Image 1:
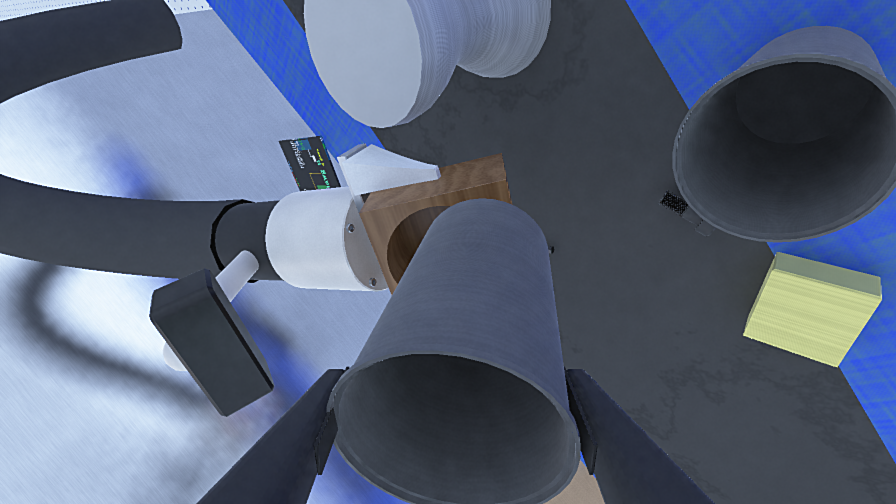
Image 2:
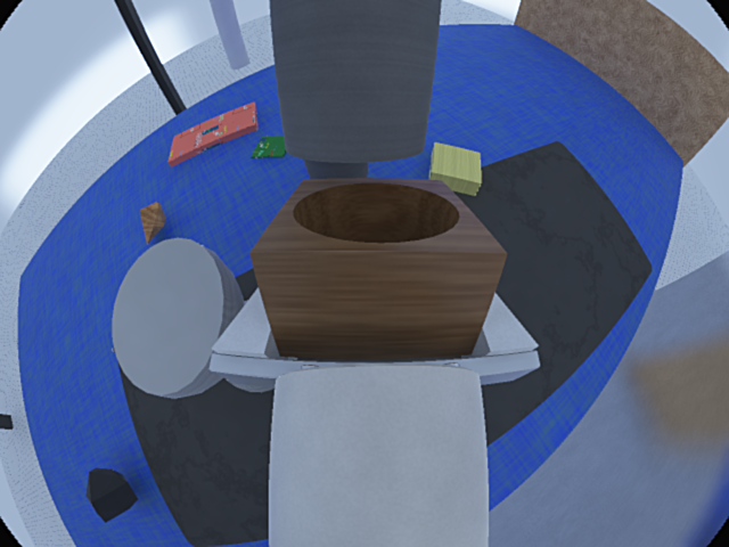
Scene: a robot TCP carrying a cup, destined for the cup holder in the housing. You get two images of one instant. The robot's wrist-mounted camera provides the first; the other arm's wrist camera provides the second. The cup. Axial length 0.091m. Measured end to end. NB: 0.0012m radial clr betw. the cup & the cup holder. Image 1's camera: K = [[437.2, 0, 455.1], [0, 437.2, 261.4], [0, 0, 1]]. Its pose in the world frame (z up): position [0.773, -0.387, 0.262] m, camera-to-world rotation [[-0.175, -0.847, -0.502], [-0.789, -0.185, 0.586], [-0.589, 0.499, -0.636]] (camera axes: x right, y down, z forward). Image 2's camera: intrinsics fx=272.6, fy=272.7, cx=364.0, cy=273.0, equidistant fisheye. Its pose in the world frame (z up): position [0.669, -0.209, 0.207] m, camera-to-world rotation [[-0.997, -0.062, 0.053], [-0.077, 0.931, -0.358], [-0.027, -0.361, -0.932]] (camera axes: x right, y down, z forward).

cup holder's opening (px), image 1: (444, 259)
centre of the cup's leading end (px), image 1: (485, 256)
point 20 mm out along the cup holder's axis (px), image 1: (441, 282)
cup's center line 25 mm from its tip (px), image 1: (478, 290)
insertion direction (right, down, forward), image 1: [0.04, -0.50, 0.87]
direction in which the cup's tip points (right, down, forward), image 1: [0.16, -0.53, 0.84]
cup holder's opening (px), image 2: (376, 204)
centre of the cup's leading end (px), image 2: (354, 142)
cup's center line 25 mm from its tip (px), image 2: (354, 78)
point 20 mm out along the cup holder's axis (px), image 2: (377, 144)
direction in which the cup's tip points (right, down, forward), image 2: [-0.01, 0.75, 0.66]
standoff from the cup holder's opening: 18.3 mm
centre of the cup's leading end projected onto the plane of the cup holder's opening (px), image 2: (355, 187)
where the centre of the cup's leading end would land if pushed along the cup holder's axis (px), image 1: (484, 236)
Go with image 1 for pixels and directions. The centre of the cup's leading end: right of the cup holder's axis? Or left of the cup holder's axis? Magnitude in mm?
17.9 mm right
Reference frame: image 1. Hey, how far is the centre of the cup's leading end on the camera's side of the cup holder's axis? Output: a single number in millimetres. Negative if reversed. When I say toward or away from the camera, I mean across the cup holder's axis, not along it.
13.3
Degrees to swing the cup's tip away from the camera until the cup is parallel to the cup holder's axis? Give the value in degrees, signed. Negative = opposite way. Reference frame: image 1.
2.6
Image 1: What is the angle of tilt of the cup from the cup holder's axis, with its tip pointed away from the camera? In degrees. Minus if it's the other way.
-2.6
